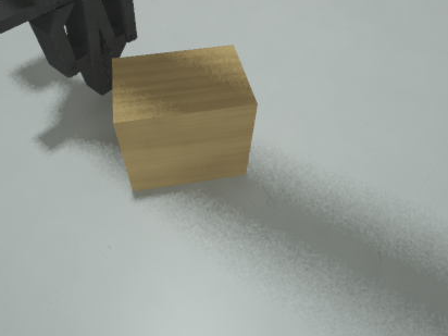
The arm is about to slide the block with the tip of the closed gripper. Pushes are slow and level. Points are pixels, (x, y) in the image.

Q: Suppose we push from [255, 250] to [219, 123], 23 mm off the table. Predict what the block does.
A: It slides, and turns counterclockwise by about 40° (seen from above).
